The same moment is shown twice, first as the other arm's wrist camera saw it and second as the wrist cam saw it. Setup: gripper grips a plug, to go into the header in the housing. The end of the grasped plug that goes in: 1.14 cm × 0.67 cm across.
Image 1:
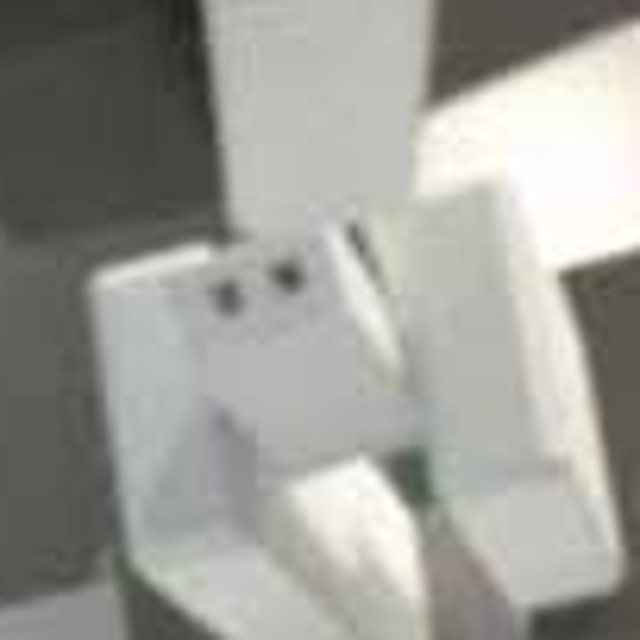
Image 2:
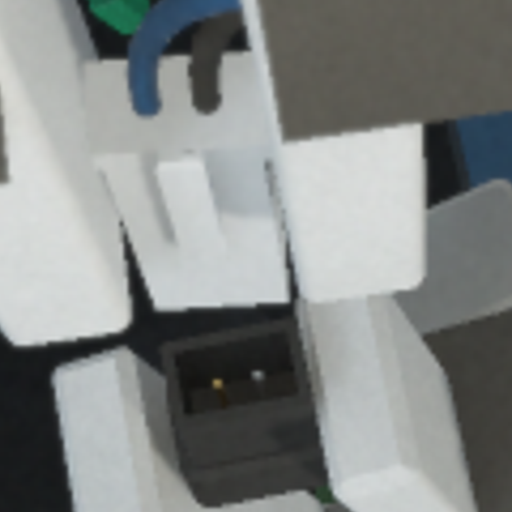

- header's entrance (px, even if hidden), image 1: (121, 142)
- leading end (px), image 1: (255, 288)
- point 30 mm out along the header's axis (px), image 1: (259, 326)
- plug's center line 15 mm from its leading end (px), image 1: (313, 363)
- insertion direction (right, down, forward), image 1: [-0.27, -0.14, -0.95]
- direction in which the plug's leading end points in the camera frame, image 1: [-0.29, -0.14, -0.95]
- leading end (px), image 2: (221, 271)
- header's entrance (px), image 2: (235, 373)
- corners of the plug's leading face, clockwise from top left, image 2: (154, 239), (285, 231), (288, 303), (157, 311)
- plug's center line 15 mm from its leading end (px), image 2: (199, 188)
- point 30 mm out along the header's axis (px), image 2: (192, 241)
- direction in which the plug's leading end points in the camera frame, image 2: [0.01, 0.20, 0.98]
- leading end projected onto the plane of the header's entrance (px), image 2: (250, 366)
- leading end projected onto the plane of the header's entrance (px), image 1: (149, 142)
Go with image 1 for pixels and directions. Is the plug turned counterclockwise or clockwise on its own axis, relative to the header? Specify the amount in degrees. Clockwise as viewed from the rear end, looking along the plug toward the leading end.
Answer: clockwise, 7.7°
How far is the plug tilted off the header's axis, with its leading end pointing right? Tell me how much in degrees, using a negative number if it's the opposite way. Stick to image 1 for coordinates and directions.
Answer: -0.9
